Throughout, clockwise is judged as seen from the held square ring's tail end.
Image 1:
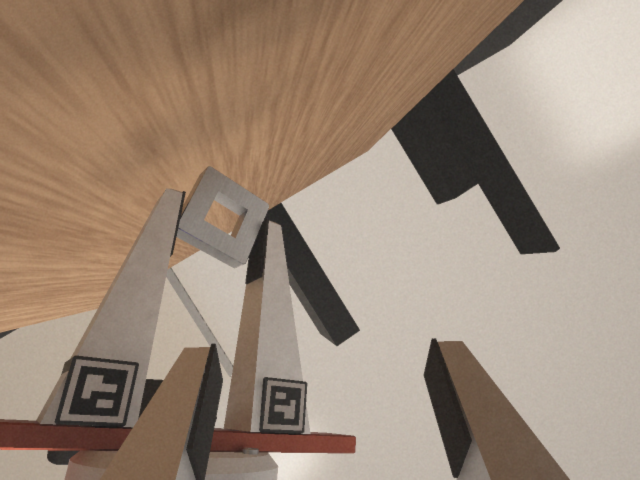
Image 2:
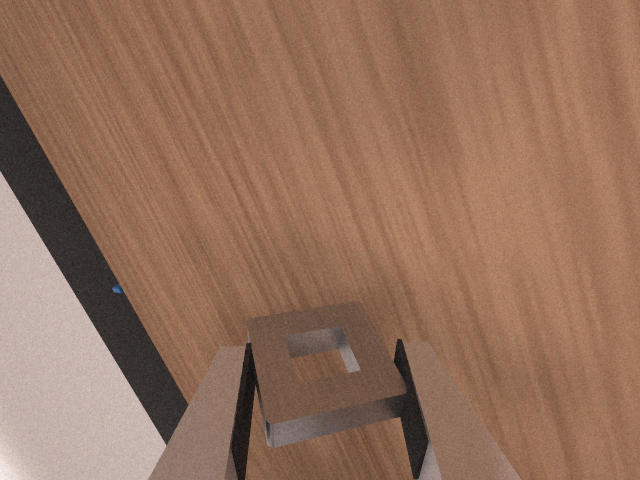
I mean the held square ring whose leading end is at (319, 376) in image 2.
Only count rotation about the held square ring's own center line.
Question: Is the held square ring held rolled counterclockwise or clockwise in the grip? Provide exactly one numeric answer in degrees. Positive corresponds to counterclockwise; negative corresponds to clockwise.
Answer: 14
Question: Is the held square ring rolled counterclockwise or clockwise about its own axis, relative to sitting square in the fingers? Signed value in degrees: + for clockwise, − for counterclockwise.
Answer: -14
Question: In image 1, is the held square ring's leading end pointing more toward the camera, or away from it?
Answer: toward
